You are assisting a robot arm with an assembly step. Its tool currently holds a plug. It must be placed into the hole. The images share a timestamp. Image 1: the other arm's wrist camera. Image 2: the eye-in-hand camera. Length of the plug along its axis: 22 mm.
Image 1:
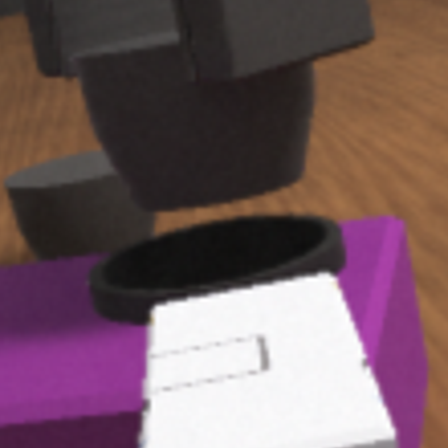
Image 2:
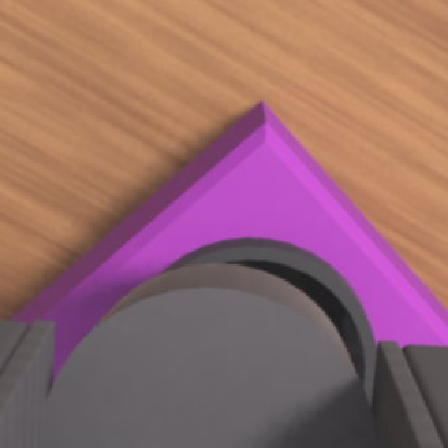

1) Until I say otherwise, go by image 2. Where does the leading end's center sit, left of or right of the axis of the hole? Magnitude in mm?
Left, 3.5 mm
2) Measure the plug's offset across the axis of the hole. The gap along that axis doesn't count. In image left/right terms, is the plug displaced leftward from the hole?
Yes
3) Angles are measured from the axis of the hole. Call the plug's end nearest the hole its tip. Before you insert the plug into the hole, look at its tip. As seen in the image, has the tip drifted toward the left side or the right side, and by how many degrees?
The right side, 2.5 degrees
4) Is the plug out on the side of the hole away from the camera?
No
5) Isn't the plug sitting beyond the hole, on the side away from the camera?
No
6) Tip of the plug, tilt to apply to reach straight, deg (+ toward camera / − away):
1.9°
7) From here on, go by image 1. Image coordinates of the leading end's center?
x=219, y=190
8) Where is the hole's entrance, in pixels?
x=214, y=250
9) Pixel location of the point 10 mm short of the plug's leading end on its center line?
x=206, y=120
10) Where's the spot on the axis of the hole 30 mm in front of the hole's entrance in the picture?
x=173, y=36
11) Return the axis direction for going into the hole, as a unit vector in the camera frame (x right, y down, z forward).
[0.18, 0.97, 0.17]
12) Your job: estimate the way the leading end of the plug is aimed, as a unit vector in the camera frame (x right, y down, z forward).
[0.18, 0.98, 0.12]
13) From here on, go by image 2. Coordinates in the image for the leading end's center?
x=223, y=358
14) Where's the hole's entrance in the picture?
x=249, y=371
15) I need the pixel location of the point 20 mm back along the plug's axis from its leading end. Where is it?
x=210, y=438
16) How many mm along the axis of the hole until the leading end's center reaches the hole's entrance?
7.0 mm
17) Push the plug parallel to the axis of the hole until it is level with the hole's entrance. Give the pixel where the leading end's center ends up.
x=224, y=335
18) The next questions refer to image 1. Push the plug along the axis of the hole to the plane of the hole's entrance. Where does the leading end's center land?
x=228, y=237
